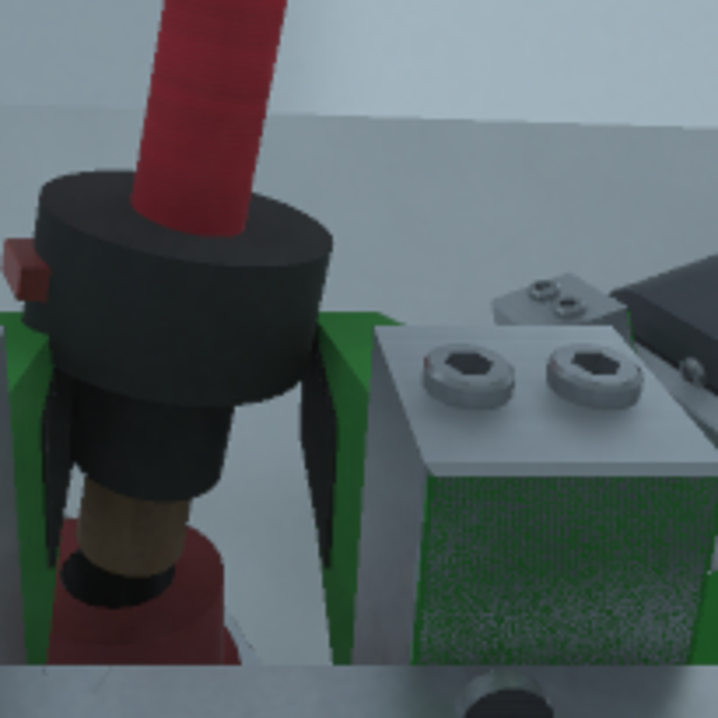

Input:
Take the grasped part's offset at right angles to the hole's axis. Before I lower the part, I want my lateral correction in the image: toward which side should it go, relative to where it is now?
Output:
The left.
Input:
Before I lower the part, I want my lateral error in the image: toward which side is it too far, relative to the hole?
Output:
The right.
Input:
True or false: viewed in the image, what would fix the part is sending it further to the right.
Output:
False
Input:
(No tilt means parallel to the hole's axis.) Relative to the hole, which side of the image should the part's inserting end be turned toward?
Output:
Right
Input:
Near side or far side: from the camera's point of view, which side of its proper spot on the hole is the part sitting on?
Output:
Near side
